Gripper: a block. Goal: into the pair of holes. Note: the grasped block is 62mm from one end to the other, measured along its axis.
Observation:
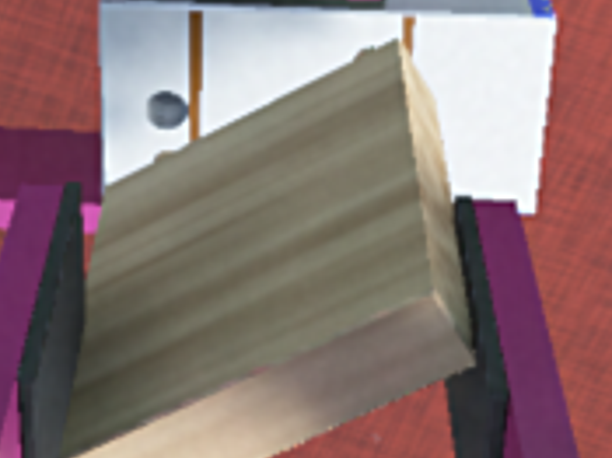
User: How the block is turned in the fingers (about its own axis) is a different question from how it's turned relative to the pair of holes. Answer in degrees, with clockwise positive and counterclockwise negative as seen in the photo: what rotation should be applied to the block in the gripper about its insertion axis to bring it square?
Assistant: +32°

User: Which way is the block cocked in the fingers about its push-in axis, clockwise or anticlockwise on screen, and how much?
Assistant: anticlockwise, 32°

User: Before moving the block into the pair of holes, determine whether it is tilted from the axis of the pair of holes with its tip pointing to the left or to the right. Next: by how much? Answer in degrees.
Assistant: 0 degrees

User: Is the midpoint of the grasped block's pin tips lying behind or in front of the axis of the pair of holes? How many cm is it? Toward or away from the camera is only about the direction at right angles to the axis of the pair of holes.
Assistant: in front, 0.31 cm

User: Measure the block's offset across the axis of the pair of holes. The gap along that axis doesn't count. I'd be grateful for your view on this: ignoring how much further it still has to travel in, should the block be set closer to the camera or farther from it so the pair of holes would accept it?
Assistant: farther

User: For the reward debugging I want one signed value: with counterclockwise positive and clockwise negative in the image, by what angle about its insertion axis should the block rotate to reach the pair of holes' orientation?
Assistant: -32°
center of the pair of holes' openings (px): [279, 114]
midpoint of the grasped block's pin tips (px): [268, 113]
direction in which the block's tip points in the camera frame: [0.04, -0.44, 0.90]
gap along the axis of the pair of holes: 0.57 cm
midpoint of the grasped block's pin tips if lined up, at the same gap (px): [278, 134]
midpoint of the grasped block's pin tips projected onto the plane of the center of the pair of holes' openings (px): [269, 93]
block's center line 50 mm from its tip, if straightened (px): [262, 341]
